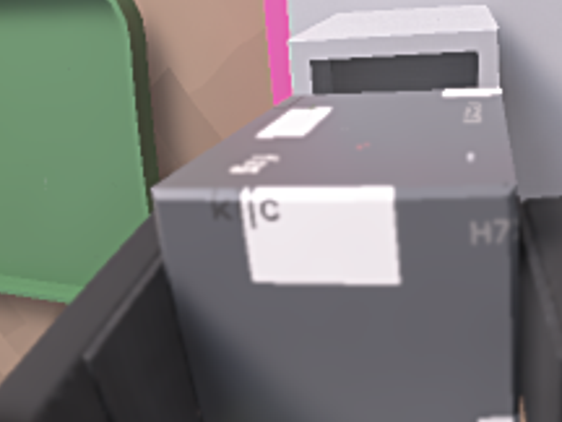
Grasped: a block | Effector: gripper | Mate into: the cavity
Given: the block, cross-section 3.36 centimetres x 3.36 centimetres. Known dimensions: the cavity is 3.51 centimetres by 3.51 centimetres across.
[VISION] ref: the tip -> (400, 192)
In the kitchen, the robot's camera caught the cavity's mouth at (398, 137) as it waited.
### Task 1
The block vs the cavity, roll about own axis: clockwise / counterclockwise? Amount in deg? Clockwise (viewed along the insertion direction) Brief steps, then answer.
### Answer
Across its tip, its midline runs from (306, 193) to (498, 189)
Matched to the cavity, that would run from (306, 194) to (498, 188)
So it's rolled about 1° clockwise
=> clockwise, 1°
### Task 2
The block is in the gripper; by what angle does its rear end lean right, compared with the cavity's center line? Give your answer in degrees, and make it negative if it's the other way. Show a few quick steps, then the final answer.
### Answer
Tip at (400, 192)
50 mm back along its center line: (341, 354)
If it were straight, that would be at (361, 370)
The difference has a component of 23.2 px left
At about 10.5 px/mm, that's 23.2 / 10.5 = 2.2 mm
Its rear end leans asin(2.2 / 50) = 3° that way, so its tip points right
=> -3
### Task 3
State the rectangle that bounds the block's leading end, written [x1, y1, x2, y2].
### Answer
[297, 92, 501, 279]
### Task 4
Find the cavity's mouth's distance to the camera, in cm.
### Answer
14.2 cm
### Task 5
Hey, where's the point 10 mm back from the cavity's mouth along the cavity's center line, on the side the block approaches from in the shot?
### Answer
(394, 151)
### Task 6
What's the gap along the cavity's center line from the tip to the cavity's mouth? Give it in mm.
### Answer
32.7 mm
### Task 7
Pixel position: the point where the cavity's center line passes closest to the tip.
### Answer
(382, 191)
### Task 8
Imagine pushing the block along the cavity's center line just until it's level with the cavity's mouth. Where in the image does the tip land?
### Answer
(412, 138)
